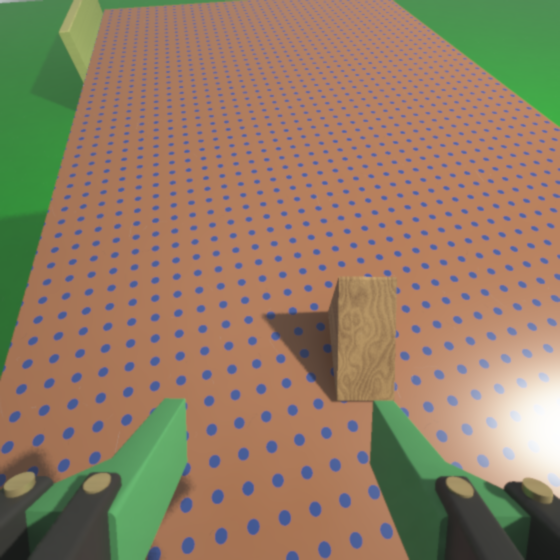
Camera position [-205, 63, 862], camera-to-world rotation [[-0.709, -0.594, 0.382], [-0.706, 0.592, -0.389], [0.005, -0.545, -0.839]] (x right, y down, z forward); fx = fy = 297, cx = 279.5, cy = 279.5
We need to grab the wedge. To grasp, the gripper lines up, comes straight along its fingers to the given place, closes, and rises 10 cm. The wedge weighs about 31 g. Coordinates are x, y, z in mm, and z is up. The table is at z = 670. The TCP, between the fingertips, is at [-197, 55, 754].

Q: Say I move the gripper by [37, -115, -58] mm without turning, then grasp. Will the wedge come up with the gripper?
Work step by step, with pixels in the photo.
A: Open fingertips: [315, 265] and [403, 266]
Their height above the table: 26 mm
Way in: clear.
The fingers overlap it by 30 mm from their tips.
Width at the pads: 34 mm
Once gripped, the pads press on it head-on.
Weight: about 31 g
Center of mass: [361, 330]
The pads can hold that.
Answer: Yes.

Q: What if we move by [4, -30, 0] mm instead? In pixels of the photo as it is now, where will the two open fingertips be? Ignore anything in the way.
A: [248, 357] and [411, 359]

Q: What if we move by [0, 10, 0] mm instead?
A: [159, 457] and [352, 459]
